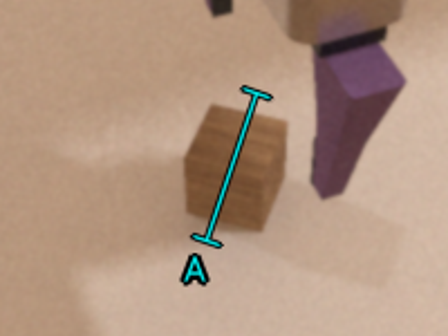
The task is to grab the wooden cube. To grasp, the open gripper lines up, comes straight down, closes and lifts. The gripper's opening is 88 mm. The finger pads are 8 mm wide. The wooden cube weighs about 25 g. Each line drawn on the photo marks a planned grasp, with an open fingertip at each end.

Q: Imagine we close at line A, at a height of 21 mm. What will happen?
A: It's held firmly, and lifts cleanly.
